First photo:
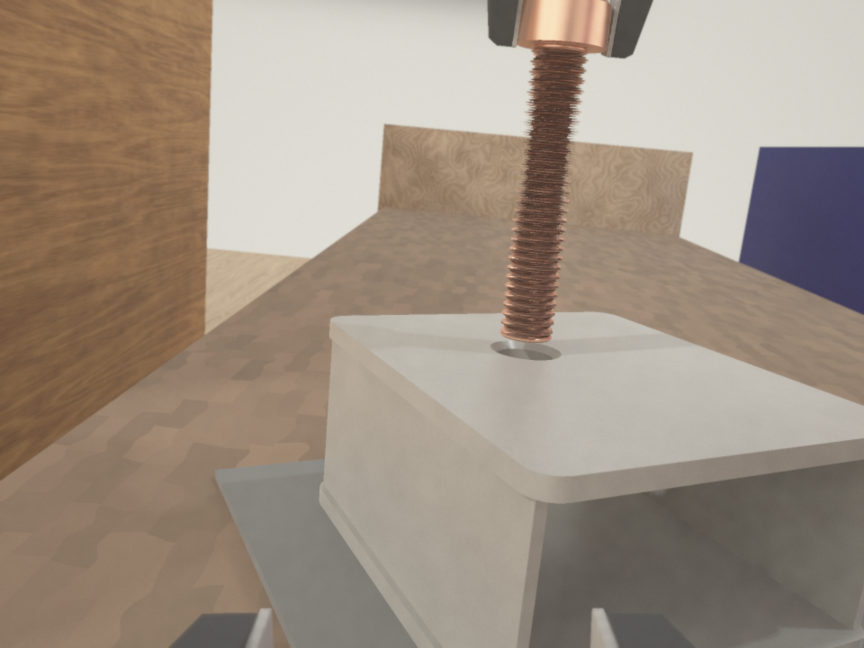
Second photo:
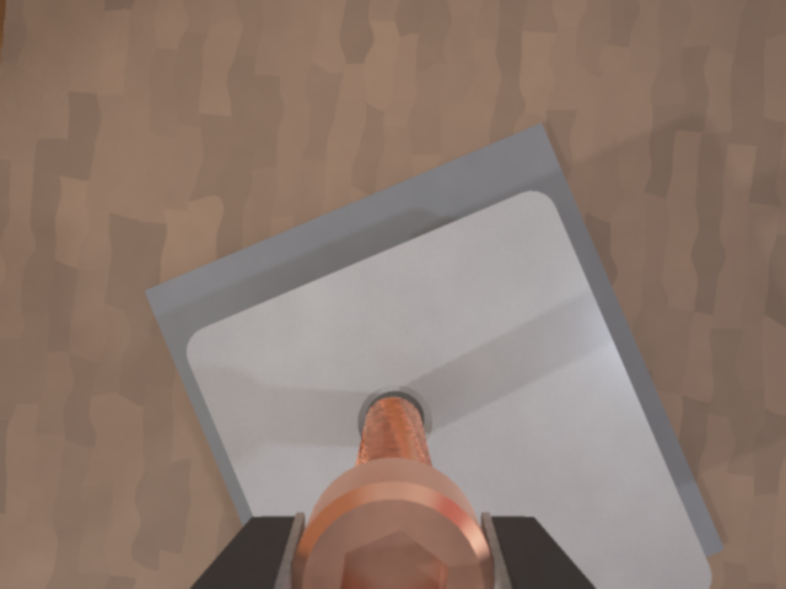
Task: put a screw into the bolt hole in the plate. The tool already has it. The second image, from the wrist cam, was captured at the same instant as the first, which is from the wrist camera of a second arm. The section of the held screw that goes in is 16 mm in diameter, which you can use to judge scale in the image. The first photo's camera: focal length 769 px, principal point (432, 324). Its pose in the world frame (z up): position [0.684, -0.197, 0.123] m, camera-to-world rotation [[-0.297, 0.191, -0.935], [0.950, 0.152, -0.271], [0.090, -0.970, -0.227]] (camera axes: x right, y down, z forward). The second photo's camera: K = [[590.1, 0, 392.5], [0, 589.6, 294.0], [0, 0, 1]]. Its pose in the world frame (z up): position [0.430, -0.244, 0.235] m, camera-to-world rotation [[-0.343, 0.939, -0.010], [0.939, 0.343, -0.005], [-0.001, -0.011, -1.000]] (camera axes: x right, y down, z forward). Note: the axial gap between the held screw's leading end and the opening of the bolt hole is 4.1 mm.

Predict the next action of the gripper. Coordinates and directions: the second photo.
It's lined up and straight, so guide it straight in.
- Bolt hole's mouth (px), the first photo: (525, 350)
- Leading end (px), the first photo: (525, 336)
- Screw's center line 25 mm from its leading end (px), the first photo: (535, 253)
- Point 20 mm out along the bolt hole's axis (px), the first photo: (533, 284)
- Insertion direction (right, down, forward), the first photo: [-0.09, 0.97, 0.23]
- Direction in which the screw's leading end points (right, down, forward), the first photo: [-0.09, 0.97, 0.23]
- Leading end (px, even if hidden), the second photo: (393, 424)
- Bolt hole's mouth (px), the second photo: (395, 422)
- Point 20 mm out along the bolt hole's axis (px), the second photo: (395, 438)
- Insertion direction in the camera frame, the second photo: [0.00, 0.01, 1.00]
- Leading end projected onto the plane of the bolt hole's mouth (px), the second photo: (393, 421)
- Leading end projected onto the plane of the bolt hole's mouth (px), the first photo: (524, 349)
